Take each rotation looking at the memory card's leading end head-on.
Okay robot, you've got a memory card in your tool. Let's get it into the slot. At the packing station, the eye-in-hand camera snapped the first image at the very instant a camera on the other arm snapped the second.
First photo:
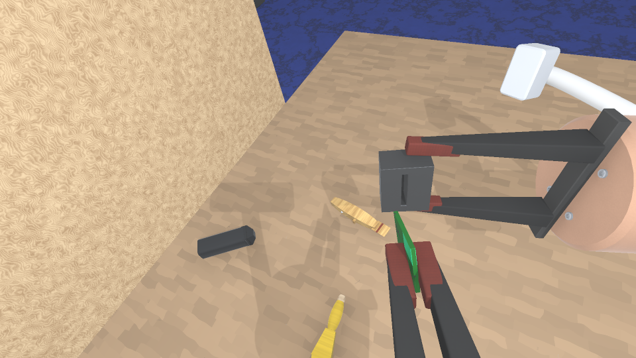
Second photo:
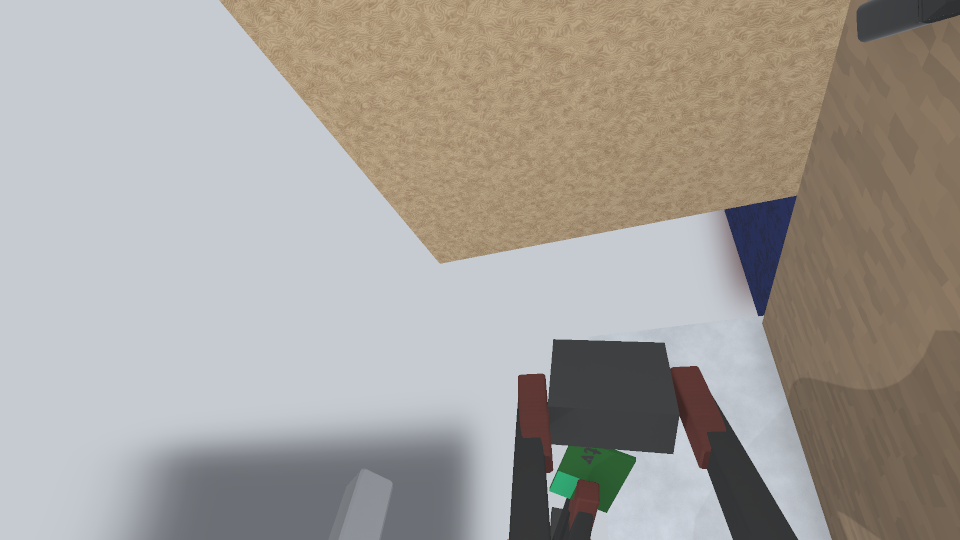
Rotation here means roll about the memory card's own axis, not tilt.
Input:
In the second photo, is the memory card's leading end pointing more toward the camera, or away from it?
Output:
Toward
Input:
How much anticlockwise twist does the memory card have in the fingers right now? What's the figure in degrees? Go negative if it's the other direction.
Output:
-5
